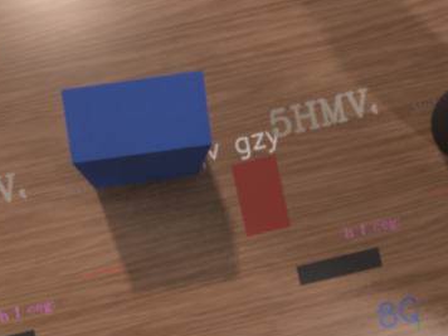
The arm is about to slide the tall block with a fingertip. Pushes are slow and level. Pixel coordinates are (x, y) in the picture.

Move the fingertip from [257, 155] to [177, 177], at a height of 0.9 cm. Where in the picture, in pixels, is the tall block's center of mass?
[140, 139]

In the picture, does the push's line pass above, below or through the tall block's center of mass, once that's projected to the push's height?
Below it

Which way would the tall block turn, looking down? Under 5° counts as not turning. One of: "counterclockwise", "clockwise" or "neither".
clockwise
